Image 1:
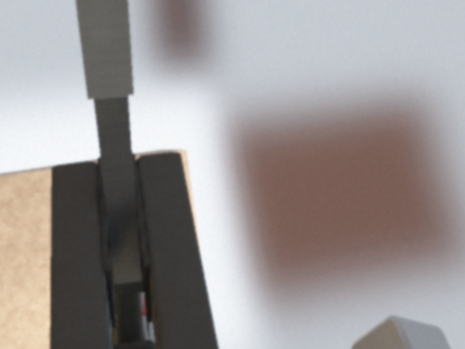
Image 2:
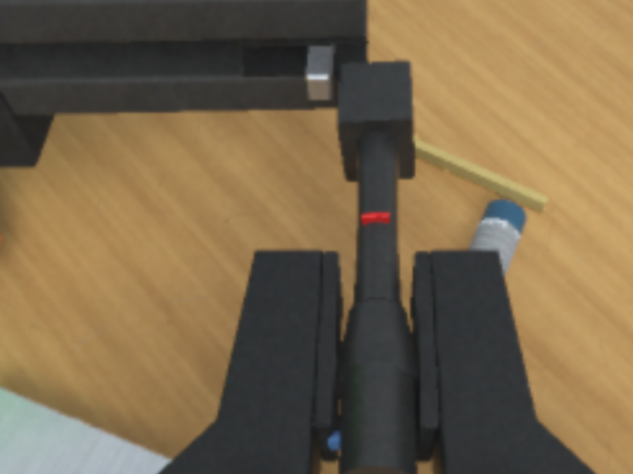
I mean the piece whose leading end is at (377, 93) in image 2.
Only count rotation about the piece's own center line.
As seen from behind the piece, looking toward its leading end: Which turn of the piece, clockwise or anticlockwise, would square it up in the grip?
clockwise
